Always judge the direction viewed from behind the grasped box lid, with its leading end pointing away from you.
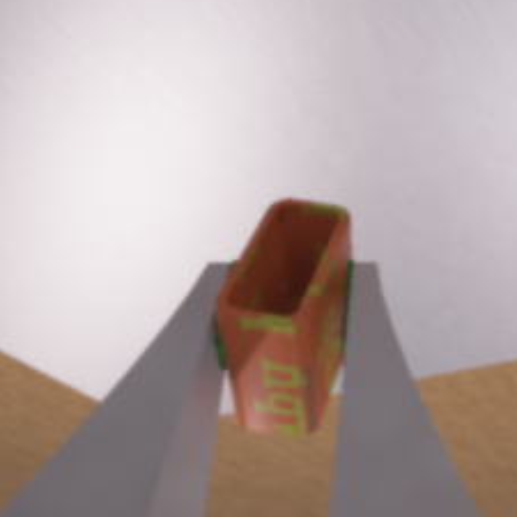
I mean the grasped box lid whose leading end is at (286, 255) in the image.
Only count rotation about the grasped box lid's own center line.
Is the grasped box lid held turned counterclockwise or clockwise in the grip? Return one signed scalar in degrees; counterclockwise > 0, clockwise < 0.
13
